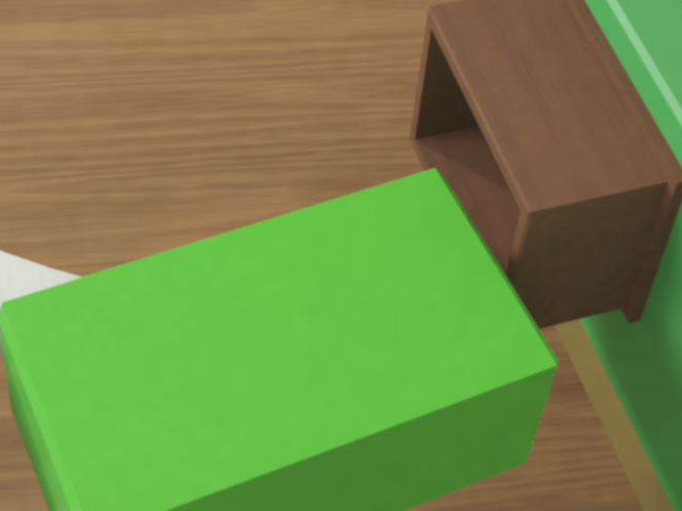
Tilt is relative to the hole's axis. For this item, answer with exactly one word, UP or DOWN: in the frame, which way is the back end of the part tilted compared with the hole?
DOWN
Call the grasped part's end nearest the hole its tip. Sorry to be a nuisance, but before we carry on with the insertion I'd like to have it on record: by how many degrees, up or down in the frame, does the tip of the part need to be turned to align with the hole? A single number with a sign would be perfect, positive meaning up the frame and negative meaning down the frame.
-5°
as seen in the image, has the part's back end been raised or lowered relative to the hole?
it's been lowered.
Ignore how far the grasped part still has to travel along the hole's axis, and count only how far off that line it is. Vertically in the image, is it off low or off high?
Low
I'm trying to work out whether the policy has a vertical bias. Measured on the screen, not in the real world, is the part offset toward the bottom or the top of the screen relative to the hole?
Bottom
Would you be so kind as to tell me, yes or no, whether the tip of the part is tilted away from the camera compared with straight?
Yes
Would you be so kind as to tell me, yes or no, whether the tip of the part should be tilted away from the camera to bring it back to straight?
No
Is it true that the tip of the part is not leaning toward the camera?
Yes
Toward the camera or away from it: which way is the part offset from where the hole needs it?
Toward
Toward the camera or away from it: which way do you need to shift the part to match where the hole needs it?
Away
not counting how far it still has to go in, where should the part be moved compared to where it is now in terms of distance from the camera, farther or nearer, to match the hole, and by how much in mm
farther, 9.9 mm
